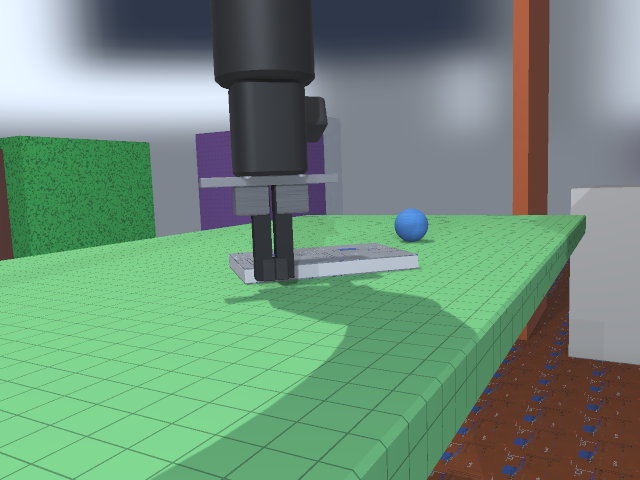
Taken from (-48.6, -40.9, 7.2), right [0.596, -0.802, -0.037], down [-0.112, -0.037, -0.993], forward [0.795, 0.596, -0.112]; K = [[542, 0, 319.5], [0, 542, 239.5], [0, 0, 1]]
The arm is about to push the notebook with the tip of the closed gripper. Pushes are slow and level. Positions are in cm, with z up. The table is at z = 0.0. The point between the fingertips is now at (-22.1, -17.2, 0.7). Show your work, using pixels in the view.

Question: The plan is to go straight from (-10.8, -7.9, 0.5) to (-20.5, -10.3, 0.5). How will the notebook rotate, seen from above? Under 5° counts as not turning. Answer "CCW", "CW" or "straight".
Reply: Center of mass: (318, 260)
Path: (279, 251) to (219, 269)
Looking along the push, its line passes 6.0 cm right of the center of mass.
Pushing on the right turns it counterclockwise.
Answer: CCW
